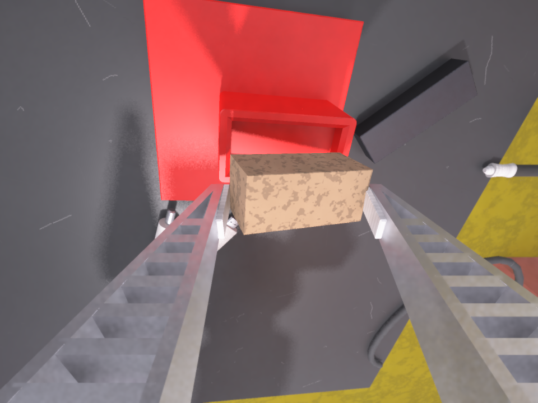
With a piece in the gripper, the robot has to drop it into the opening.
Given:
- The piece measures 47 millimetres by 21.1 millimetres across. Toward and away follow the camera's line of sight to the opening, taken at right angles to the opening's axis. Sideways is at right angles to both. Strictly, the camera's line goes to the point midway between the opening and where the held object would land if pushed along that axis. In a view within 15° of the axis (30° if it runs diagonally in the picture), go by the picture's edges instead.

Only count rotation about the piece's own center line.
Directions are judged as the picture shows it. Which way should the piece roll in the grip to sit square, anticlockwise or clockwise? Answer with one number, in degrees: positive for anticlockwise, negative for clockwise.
5

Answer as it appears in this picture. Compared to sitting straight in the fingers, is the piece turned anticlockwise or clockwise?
clockwise
